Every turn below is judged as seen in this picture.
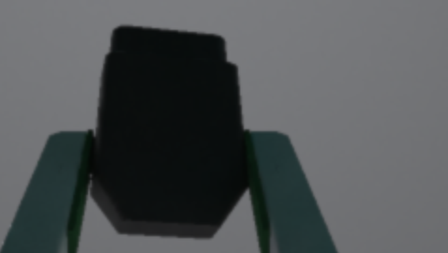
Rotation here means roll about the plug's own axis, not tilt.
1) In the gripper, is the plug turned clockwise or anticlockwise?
Clockwise
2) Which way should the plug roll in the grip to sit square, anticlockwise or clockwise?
Anticlockwise
